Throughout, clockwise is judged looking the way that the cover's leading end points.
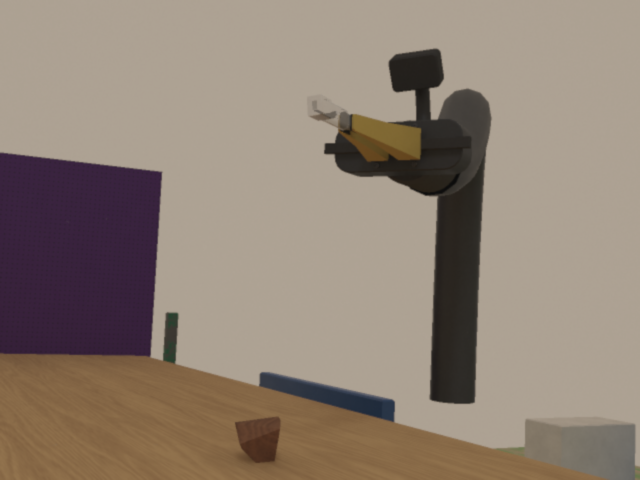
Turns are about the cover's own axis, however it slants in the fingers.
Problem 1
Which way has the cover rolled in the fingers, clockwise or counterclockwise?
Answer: Clockwise
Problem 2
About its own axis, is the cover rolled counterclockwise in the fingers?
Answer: No
